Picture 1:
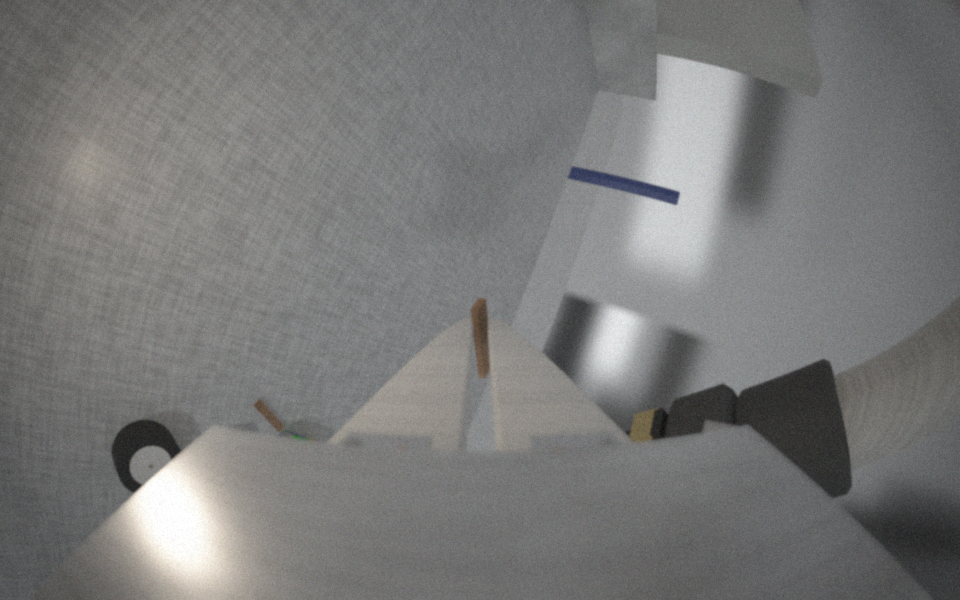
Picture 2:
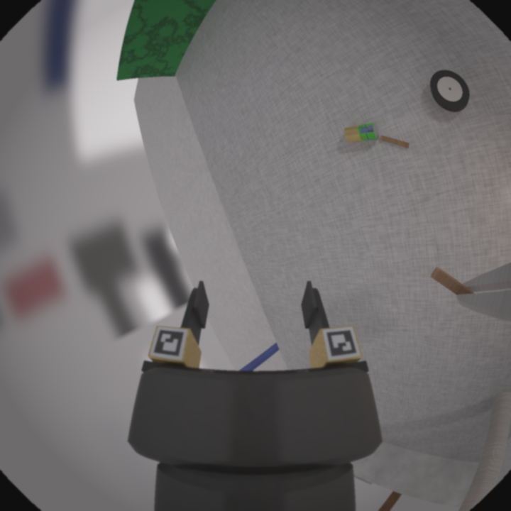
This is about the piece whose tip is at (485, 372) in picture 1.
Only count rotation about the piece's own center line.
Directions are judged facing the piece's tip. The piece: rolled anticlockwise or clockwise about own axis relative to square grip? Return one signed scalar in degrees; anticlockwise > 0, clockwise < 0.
27.4
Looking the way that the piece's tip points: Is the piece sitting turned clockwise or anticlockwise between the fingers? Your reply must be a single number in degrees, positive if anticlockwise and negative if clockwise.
-27.4
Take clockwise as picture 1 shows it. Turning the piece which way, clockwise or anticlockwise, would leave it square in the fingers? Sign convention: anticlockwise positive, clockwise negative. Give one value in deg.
27.4
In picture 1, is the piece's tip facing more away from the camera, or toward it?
away
